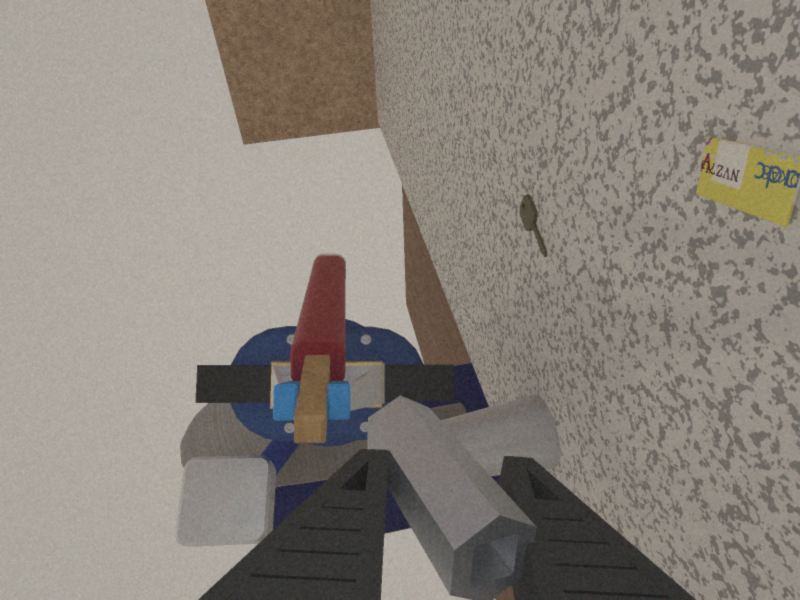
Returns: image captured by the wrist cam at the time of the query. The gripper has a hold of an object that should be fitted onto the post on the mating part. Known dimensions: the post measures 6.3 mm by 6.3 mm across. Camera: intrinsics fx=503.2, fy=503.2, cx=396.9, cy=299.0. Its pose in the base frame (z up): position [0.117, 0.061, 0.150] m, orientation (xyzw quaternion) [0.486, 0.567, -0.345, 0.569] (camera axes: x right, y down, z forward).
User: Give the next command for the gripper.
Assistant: Tilt the object's tail end 16° to the left, pivoting on its leading end. Move the object 17 mm to the left and 3 mm away from the viewer. Then slide it straight on.

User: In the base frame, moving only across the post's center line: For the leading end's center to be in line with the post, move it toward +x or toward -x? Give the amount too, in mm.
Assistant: +x, 1 mm

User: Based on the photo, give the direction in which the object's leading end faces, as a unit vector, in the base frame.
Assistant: [-0.04, -0.98, 0.22]

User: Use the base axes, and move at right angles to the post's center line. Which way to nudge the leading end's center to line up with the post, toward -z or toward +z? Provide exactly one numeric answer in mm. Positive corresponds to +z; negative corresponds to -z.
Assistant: 17

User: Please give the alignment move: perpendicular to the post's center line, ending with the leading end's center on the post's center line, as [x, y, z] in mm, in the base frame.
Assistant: [1.1, -1.1, 17.4]

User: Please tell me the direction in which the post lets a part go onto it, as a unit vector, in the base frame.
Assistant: [0.00, -1.00, -0.06]

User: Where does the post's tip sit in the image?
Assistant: (309, 431)

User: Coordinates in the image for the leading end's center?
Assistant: (398, 428)

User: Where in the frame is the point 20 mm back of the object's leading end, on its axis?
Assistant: (446, 494)

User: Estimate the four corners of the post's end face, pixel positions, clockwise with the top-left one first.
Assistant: (296, 420), (322, 420), (323, 443), (296, 443)

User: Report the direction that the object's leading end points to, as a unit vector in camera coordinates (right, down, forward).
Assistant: [-0.37, -0.28, 0.88]

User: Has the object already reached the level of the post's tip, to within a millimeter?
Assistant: no

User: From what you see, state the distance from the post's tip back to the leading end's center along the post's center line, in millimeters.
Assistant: 6 mm

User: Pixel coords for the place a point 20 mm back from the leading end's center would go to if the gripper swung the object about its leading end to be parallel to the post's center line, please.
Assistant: (411, 499)

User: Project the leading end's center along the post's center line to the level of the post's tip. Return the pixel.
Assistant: (395, 413)
